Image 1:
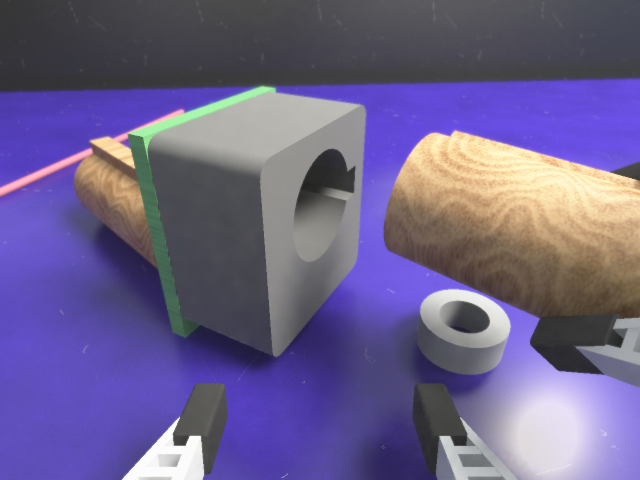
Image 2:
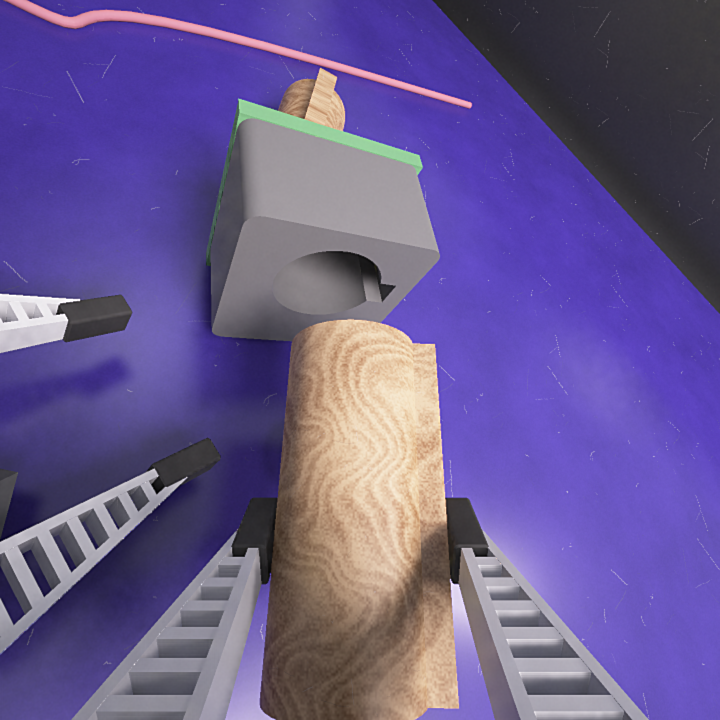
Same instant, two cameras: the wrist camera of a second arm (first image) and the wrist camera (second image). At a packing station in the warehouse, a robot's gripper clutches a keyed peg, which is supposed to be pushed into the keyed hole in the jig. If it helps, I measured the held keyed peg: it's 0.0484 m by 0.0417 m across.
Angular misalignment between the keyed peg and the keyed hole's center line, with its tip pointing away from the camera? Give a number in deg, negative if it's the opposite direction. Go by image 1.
6
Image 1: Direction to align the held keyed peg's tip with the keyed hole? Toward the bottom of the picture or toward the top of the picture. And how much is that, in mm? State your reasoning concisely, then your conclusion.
Tip at (416, 194), keyed hole at (323, 206)
Gap along the axis ≈ 35.5 mm
Pushed straight in, it lands at (322, 174)
Its miss has a component of 31.1 px toward the top of the picture
Scale that way ≈ 2.69 px/mm
Offset = 31.1 / 2.69 = 11.6 mm
Answer: 11.6 mm down
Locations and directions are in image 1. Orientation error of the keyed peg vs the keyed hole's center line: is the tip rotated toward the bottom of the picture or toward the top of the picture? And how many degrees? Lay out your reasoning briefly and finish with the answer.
Tip at (416, 194)
50 mm back along its center line: (577, 253)
If it were straight, that would be at (584, 231)
The difference has a component of 22.8 px toward the bottom of the picture
At about 3.56 px/mm, that's 22.8 / 3.56 = 6.4 mm
Its tail end leans asin(6.4 / 50) = 7° that way, so its tip points toward the top of the picture
Answer: 7 degrees up
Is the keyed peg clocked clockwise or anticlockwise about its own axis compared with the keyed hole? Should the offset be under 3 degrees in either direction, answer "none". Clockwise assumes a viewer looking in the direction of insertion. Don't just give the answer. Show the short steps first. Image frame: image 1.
Across its tip, its midline runs from (378, 247) to (449, 148)
Matched to the keyed hole, that would run from (378, 222) to (446, 172)
So it's rolled about 25° anticlockwise
Answer: anticlockwise
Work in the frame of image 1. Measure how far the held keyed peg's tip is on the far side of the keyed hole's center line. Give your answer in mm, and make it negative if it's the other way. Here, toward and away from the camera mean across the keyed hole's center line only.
-7.1
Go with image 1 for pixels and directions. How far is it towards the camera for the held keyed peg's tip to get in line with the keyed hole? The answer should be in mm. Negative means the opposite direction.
-7.1
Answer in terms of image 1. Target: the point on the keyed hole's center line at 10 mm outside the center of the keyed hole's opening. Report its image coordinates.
(346, 212)
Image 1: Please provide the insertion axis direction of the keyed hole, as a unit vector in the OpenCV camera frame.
[-0.88, -0.25, 0.41]
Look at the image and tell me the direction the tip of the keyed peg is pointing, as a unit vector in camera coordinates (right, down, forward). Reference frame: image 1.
[-0.79, -0.37, 0.48]
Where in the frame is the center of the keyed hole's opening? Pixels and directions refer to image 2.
(327, 286)
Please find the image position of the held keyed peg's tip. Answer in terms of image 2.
(352, 349)
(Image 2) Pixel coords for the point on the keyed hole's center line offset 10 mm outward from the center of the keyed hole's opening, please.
(330, 307)
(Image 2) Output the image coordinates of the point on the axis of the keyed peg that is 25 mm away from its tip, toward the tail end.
(350, 420)
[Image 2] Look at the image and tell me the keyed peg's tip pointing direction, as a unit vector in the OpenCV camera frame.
[0.01, -0.91, 0.41]
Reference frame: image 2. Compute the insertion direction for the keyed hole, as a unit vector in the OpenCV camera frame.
[-0.15, -0.90, 0.40]
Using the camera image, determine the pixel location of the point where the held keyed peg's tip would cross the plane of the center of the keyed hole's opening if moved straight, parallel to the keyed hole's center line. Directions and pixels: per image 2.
(338, 265)
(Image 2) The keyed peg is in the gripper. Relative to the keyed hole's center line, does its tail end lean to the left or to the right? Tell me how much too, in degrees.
10 degrees left
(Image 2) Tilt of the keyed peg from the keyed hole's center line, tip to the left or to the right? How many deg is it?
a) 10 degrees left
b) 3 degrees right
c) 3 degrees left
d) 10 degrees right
d
